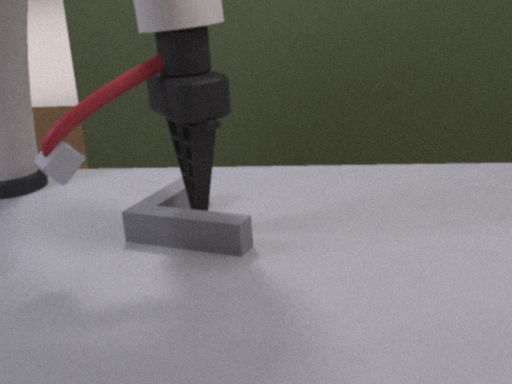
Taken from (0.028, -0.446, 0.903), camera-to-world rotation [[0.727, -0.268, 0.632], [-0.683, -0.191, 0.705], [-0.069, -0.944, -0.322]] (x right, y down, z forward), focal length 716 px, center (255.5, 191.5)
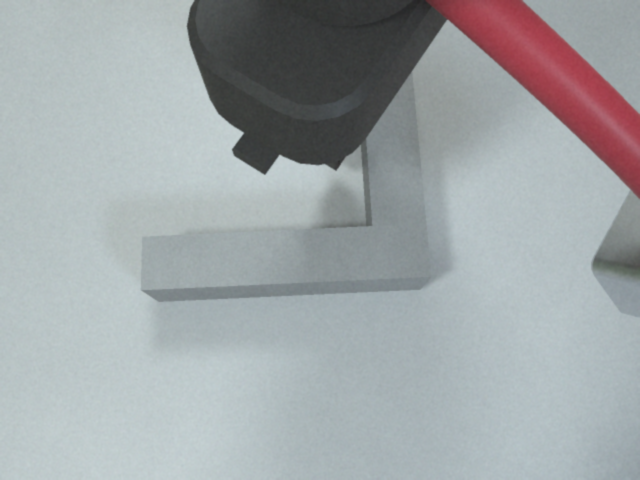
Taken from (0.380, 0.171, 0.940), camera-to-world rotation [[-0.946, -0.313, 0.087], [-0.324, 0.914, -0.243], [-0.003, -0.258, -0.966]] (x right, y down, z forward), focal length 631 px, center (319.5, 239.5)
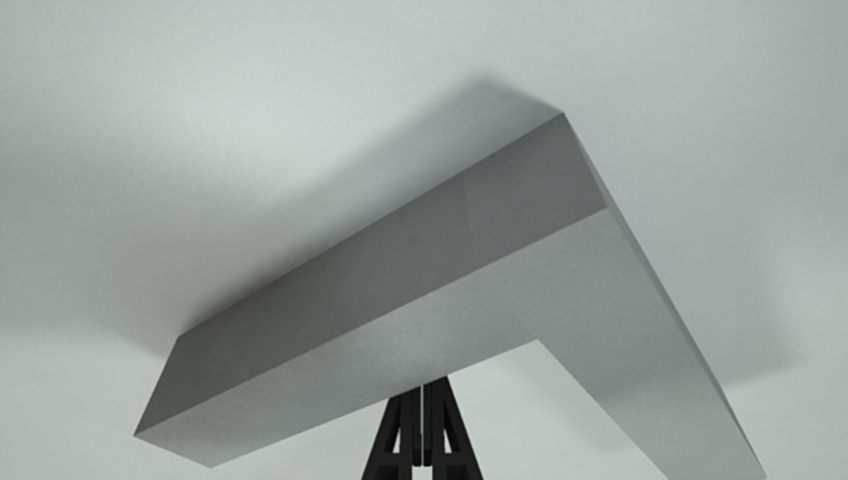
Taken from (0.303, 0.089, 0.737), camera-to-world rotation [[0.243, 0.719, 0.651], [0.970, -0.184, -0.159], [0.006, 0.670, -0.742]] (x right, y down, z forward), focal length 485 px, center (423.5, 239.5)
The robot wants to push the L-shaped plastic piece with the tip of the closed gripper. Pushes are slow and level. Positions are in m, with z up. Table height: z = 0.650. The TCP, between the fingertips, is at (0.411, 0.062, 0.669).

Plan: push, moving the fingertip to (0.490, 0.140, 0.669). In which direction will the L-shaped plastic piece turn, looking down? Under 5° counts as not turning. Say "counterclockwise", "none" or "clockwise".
none
